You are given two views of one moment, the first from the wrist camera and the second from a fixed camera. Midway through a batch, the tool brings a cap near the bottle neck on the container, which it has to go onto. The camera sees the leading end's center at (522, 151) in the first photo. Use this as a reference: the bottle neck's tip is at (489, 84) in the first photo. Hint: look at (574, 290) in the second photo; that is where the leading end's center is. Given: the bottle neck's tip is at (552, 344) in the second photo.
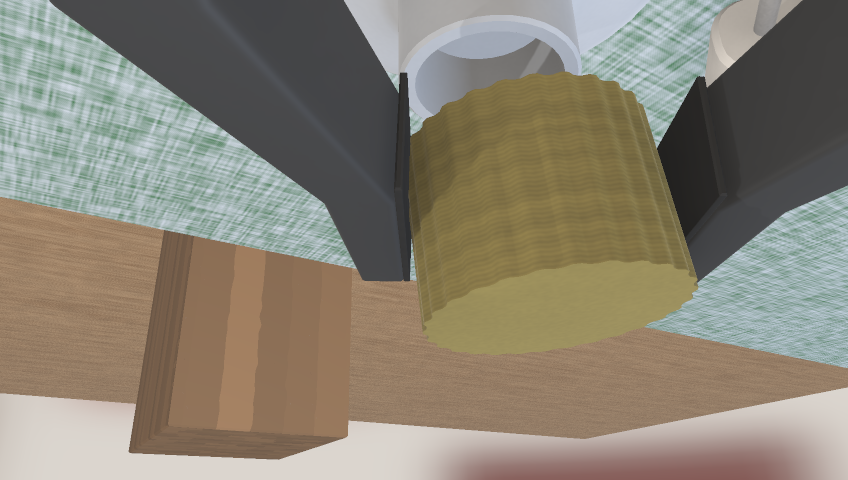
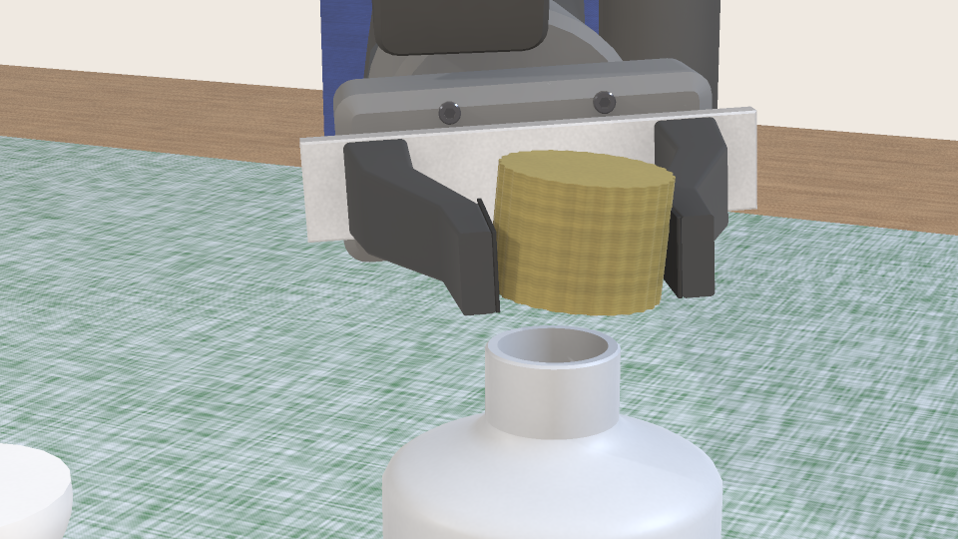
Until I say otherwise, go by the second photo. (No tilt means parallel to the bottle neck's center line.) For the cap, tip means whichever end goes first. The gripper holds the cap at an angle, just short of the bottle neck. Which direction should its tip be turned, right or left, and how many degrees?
Right, 5 degrees
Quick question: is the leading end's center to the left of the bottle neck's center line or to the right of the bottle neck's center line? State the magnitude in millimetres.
right, 4 mm
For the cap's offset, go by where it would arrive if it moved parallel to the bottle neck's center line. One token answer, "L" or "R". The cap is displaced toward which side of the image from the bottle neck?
R
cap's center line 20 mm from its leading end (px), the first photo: (552, 294)
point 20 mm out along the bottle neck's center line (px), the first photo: (500, 214)
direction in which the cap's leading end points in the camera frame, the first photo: [-0.11, -0.90, 0.42]
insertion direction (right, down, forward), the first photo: [-0.02, -0.91, 0.42]
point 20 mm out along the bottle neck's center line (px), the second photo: (553, 238)
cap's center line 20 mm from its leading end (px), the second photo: (585, 182)
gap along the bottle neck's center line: 10 mm
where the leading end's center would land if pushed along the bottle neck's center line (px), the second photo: (573, 345)
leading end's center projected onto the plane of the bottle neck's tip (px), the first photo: (516, 86)
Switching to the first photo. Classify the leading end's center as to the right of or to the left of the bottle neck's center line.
right
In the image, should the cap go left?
Yes
